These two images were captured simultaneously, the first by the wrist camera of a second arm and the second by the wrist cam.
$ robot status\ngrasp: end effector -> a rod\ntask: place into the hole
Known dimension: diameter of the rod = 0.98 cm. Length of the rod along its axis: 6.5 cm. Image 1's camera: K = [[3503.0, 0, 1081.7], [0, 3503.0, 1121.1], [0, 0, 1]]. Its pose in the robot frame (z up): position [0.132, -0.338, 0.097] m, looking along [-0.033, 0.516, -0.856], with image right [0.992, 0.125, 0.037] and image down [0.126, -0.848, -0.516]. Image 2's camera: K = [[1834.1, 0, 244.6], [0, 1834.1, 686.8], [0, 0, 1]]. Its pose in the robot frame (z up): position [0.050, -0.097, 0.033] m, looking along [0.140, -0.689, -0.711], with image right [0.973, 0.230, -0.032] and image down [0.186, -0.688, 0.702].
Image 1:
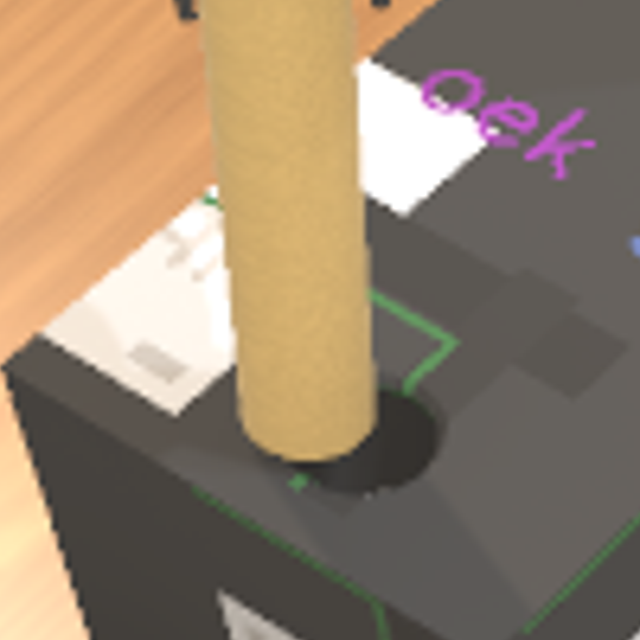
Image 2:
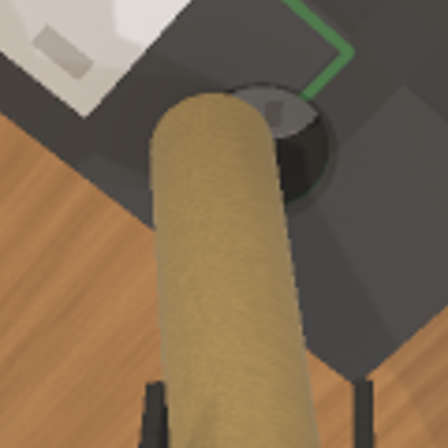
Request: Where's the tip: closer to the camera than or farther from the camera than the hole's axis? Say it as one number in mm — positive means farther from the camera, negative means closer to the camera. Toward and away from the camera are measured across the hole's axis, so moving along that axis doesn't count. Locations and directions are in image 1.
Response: 1.6
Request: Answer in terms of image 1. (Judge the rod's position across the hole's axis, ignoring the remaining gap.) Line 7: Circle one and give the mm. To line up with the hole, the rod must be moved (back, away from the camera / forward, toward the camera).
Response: Forward, toward the camera, 1.6 mm
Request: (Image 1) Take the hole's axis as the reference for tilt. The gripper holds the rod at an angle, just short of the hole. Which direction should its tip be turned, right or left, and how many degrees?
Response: Right, 5 degrees
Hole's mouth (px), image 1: x=365, y=433
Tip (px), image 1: x=308, y=410
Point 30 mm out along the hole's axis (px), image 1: x=303, y=125
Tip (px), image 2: x=212, y=151
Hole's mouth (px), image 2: x=262, y=154
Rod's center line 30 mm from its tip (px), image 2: x=234, y=370
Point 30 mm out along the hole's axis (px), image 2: x=251, y=372
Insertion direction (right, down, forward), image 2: [0.03, -0.70, 0.71]
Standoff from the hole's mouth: 1.6 mm
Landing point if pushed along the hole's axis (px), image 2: x=213, y=141
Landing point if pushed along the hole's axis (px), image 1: x=311, y=425
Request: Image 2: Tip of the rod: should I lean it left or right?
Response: Right.
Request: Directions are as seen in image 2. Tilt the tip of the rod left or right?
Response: Right
